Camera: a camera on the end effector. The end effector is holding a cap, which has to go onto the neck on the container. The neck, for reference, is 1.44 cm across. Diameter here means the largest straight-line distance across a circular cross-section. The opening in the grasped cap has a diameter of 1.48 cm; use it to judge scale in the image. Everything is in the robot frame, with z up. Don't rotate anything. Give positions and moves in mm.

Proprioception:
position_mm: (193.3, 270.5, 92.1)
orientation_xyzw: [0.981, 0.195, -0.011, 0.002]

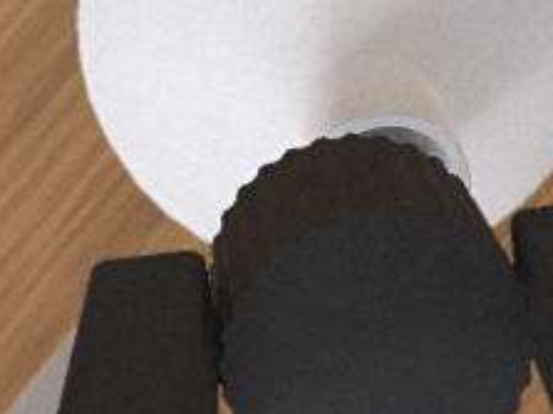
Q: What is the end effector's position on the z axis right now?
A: 92.1
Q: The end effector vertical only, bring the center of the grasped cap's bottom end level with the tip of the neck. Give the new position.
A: (193.3, 270.5, 75.0)
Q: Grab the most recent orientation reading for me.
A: [0.981, 0.195, -0.011, 0.002]
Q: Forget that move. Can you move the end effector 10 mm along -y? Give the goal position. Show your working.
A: Now at (193.3, 270.5, 92.1)
Move by (0.0, -10.0, 0.0)
x: 193.3 + 0.0 = 193.3
y: 270.5 - 10.0 = 260.5
z: 92.1 + 0.0 = 92.1
Answer: (193.3, 260.5, 92.1)
